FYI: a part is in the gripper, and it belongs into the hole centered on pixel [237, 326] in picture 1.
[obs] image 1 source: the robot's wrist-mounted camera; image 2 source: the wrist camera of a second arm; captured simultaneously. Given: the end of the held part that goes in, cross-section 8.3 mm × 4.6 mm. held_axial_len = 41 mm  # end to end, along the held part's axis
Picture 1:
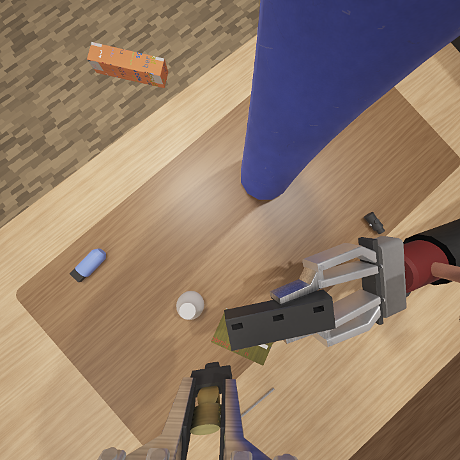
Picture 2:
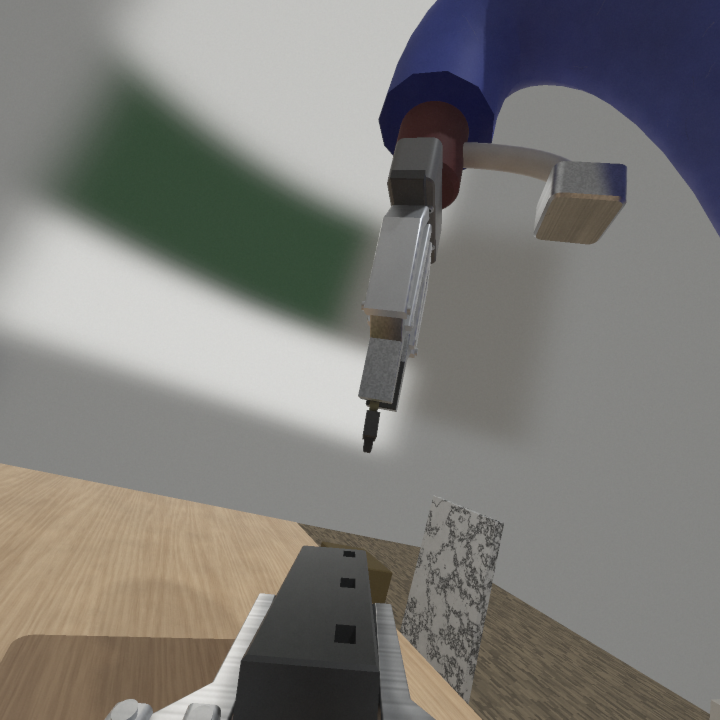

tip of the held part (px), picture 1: (213, 365)
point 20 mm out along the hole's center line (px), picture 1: (240, 342)
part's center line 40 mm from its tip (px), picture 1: (205, 428)
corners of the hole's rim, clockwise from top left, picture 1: (231, 324), (242, 322), (243, 328), (232, 330)
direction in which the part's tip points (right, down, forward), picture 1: [0.01, -0.09, 1.00]
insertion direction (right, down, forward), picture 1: [-0.07, -0.16, 0.98]
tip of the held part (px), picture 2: (366, 452)
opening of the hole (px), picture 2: (349, 553)
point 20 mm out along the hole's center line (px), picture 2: (353, 502)
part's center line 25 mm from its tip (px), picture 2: (374, 403)
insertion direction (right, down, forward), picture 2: [-0.08, 0.97, -0.25]
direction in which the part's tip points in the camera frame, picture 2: [-0.16, 0.94, -0.31]
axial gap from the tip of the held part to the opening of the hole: 41 mm
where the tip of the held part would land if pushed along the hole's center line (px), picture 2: (360, 543)
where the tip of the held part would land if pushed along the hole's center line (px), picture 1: (213, 325)
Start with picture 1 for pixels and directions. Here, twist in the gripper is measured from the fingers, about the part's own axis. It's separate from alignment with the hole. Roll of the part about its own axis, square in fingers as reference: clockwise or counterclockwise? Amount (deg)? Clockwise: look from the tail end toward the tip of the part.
counterclockwise, 12°
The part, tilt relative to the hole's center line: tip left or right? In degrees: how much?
right, 5°
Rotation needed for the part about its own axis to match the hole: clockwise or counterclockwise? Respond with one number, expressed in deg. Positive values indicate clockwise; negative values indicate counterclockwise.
-1
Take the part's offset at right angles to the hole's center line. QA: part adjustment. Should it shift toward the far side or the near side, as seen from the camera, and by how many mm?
Far side, 3 mm
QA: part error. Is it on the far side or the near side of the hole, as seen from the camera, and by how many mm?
Near side, 3 mm
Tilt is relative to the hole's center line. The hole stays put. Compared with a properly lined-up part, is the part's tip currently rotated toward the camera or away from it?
The tip is rotated 5° away from the camera.
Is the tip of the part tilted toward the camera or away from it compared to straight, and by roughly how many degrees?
Away from the camera, 5°
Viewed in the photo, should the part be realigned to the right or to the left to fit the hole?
Right
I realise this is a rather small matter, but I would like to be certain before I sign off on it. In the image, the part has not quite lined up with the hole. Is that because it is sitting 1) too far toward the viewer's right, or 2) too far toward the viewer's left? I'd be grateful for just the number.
2
